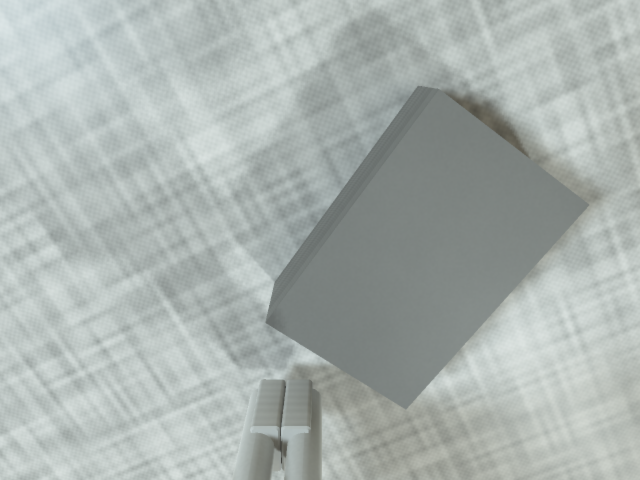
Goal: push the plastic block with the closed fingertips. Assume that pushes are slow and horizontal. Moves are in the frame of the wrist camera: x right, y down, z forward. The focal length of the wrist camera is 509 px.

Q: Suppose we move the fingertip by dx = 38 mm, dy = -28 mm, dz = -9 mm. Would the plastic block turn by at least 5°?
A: Yes

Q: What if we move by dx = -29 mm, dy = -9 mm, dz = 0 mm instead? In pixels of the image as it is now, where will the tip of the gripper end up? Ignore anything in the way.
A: (184, 366)

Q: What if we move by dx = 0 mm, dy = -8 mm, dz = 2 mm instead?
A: (287, 368)

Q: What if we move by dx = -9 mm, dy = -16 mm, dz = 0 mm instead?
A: (253, 340)

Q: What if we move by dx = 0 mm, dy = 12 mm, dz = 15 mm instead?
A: (289, 424)

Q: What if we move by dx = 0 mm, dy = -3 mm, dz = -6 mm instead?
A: (285, 394)
